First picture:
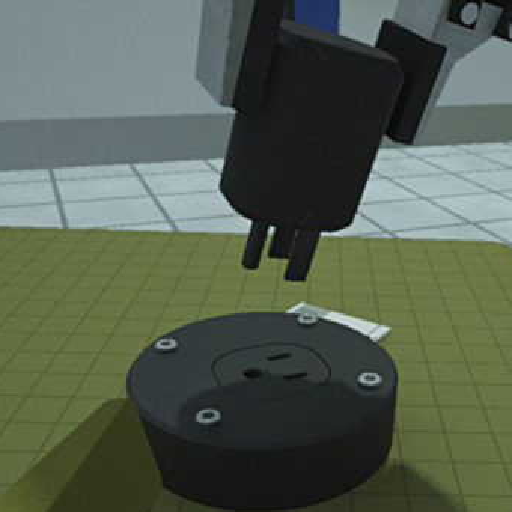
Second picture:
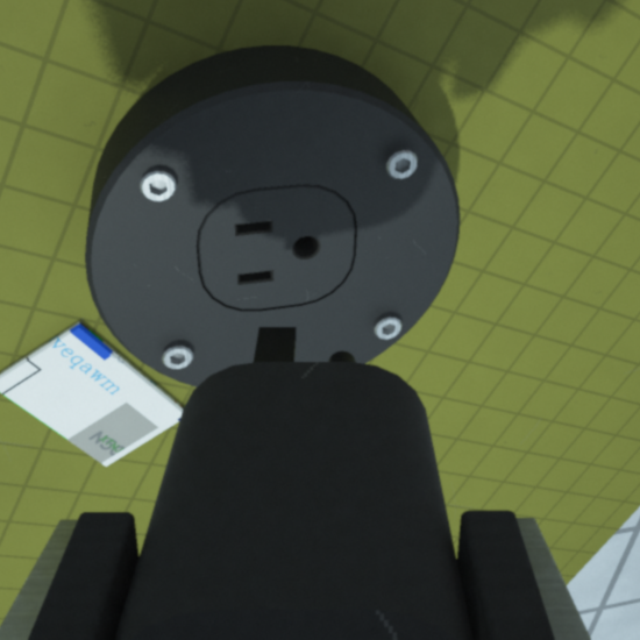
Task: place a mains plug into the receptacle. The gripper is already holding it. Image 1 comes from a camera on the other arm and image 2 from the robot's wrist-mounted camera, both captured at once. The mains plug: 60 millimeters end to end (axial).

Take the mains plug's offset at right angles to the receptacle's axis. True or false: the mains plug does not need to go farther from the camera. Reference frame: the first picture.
True
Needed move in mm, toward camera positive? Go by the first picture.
1.0 mm
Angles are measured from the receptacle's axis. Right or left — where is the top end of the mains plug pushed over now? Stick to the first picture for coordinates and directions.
It is pushed over to the right.
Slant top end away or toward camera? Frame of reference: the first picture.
away
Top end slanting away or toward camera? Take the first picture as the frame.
toward
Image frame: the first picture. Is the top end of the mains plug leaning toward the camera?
Yes
